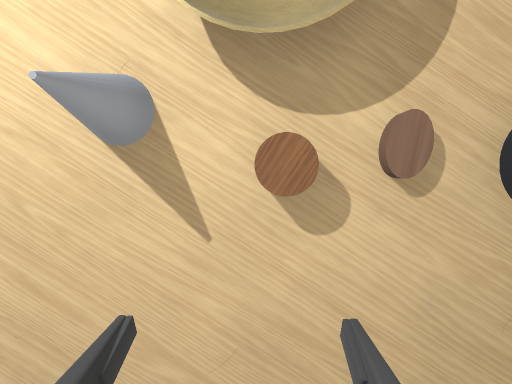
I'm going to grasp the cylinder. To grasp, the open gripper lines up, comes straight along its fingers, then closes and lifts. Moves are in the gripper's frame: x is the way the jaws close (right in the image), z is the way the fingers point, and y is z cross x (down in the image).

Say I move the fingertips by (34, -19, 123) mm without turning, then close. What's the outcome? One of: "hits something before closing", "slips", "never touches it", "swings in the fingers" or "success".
success

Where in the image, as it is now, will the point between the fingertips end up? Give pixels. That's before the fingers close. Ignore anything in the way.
(295, 170)

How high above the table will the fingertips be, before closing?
21 mm

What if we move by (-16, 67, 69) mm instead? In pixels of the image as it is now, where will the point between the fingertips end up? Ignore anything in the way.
(226, 311)

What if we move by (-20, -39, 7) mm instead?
(180, 229)

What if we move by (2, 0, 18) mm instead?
(245, 291)

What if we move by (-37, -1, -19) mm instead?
(120, 368)
